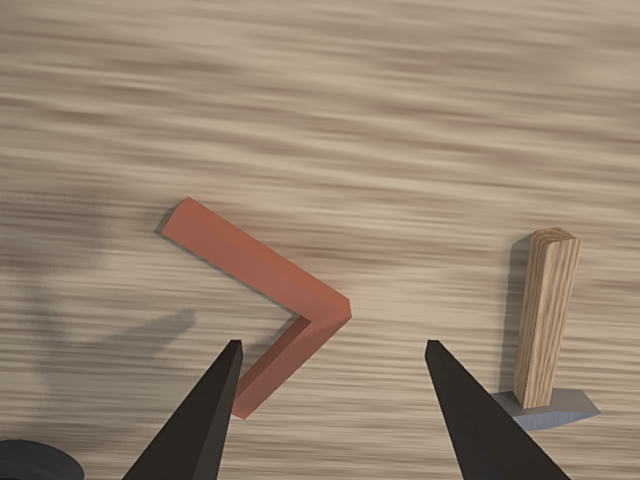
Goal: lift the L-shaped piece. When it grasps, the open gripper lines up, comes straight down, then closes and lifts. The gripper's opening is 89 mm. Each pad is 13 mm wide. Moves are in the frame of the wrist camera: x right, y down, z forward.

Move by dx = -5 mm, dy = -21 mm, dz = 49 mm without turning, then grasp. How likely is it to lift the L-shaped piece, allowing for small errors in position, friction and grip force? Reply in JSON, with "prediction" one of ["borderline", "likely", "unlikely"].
{"prediction": "borderline"}

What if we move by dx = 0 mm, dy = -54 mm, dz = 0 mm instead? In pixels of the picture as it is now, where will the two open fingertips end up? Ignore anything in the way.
(242, 234) and (426, 236)

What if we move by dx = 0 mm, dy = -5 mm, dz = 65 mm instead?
(265, 308) and (394, 308)
